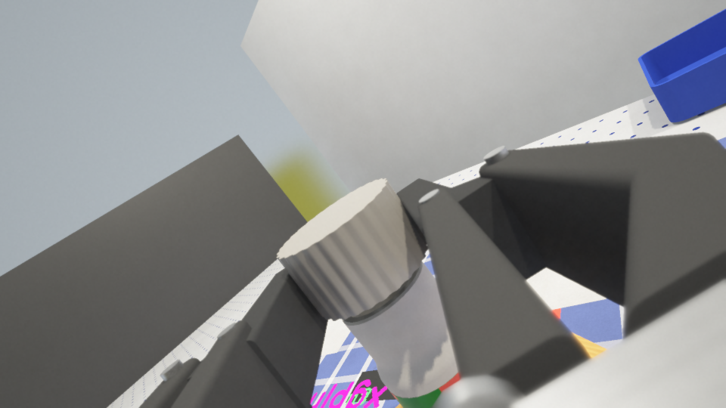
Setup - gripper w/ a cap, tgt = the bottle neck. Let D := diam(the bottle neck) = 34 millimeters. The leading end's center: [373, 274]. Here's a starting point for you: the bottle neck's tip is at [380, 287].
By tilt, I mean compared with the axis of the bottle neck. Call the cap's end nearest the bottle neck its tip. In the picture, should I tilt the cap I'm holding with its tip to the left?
No
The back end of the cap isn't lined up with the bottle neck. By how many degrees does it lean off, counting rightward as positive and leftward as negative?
+2°
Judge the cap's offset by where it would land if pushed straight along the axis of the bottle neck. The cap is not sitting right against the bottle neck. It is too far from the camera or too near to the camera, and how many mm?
Too near to the camera, by 9.3 mm.
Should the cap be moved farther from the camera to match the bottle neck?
Yes
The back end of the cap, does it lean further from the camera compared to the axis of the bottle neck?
No
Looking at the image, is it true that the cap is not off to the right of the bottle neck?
No
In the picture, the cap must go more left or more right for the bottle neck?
More left
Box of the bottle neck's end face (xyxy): [342, 256, 419, 322]
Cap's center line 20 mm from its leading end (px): [336, 223]
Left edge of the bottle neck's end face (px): [342, 317]
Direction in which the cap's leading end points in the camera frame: [0.56, 0.81, 0.19]
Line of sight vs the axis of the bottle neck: 70 deg
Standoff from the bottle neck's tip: 8.2 mm
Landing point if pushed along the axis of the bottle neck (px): [388, 293]
